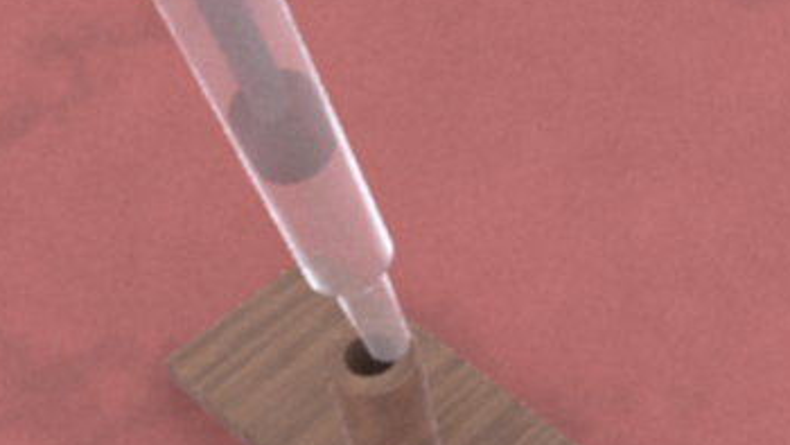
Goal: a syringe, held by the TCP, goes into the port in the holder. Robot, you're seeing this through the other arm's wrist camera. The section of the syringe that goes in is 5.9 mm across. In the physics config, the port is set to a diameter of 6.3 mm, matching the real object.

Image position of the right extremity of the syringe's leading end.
(409, 336)
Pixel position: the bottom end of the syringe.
(389, 343)
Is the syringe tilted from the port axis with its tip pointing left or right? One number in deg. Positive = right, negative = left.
7
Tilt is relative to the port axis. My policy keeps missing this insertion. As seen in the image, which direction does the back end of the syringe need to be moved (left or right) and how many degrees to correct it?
Right, 7 degrees
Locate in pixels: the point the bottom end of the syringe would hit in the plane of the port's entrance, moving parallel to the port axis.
(391, 350)
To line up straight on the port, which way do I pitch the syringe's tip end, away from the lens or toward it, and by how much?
Toward the lens, 6°
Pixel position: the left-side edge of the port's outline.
(343, 361)
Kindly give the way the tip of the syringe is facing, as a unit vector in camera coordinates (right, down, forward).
[0.19, 0.50, 0.85]
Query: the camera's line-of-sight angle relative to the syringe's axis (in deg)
35
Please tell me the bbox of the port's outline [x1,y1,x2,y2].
[343, 333, 398, 376]
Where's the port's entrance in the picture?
(370, 355)
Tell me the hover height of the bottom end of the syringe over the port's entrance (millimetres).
1.2
